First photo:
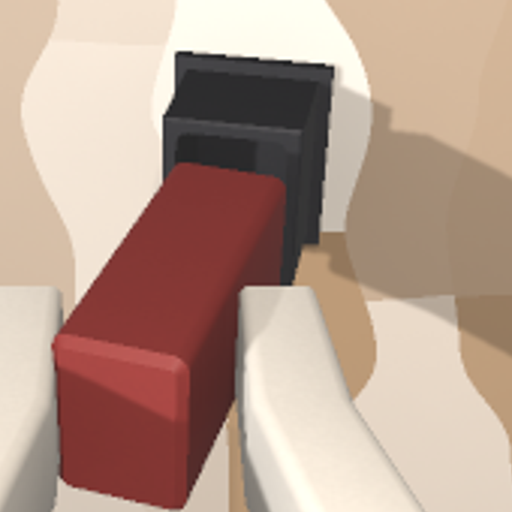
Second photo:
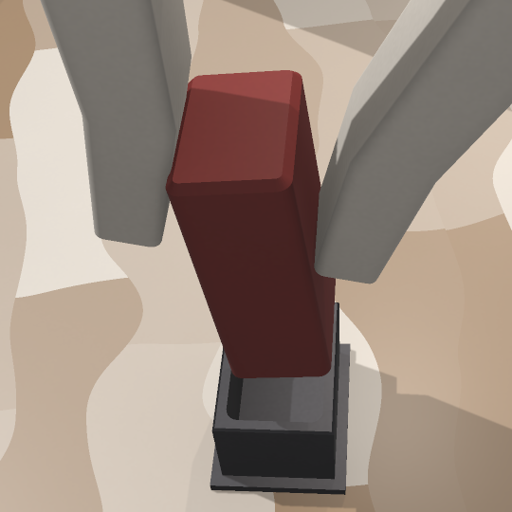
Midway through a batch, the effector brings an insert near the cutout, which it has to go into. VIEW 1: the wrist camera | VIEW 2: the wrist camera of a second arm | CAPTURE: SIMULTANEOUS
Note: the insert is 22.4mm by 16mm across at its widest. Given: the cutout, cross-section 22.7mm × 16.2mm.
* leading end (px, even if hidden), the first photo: (228, 237)
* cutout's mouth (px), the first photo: (228, 207)
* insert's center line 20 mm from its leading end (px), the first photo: (184, 313)
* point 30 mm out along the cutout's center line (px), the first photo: (186, 321)
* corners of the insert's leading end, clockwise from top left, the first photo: (182, 165), (280, 181), (271, 306), (180, 289)
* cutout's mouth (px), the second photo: (278, 362)
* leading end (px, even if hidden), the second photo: (286, 322)
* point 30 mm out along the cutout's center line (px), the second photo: (267, 255)
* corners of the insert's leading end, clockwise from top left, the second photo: (251, 275), (330, 272), (324, 374), (239, 376)
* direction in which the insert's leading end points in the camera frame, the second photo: [0.12, 0.64, 0.76]
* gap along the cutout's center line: 10.5 mm
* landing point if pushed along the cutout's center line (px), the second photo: (289, 356)
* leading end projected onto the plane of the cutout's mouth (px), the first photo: (241, 201)

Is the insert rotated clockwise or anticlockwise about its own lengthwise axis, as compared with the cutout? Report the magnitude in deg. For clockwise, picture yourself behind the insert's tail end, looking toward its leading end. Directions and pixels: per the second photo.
0 deg

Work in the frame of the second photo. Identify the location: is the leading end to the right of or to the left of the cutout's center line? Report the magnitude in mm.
2.0 mm right

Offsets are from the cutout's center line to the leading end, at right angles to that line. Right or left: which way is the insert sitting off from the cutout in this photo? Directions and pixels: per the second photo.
right

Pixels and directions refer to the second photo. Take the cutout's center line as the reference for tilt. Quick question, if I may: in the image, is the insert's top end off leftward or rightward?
It is off 6° leftward.

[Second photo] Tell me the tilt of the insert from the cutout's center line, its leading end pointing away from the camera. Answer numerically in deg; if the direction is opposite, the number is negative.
-1

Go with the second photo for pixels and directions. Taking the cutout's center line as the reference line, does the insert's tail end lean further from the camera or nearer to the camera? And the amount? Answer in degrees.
1 deg further

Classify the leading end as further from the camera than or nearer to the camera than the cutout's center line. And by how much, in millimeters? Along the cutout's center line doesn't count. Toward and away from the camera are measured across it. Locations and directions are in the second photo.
1.0 mm further

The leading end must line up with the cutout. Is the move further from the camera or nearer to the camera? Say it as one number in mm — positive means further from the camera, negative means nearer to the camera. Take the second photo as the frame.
-1.0

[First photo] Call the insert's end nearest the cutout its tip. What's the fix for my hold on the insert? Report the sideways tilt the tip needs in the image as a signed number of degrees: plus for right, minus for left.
-6°

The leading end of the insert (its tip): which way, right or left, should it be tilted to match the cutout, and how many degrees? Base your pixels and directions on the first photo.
Left, 6°
